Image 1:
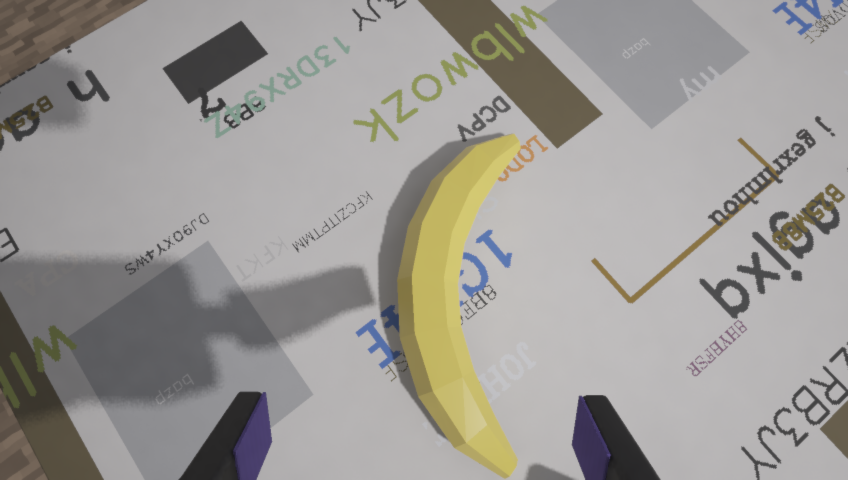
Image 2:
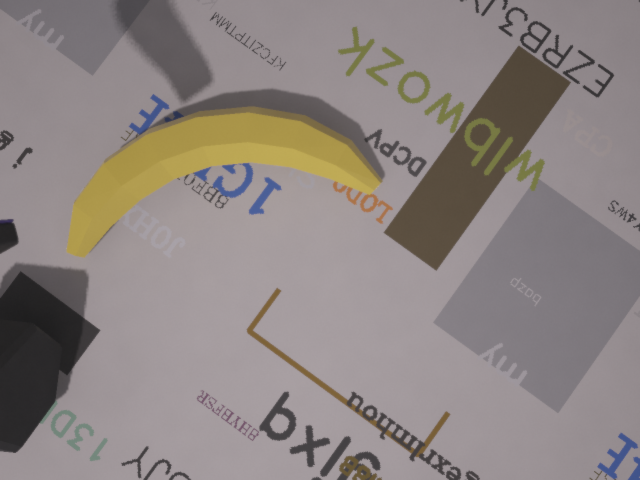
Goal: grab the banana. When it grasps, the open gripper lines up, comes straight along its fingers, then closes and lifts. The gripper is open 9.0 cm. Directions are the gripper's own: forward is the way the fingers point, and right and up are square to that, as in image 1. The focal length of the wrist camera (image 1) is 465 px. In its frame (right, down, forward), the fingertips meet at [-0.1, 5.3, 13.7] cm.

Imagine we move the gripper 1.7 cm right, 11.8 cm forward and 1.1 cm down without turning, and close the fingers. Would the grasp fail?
No

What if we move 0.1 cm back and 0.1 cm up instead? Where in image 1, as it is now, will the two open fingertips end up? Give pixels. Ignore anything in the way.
[267, 416] and [574, 420]

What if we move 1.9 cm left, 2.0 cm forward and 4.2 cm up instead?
[213, 258] and [508, 261]

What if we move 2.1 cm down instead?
[276, 472] and [566, 475]

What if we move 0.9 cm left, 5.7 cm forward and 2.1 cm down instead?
[296, 363] and [508, 365]

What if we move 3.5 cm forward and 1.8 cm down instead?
[303, 391] and [541, 393]

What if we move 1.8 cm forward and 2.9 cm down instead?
[293, 448] and [549, 450]
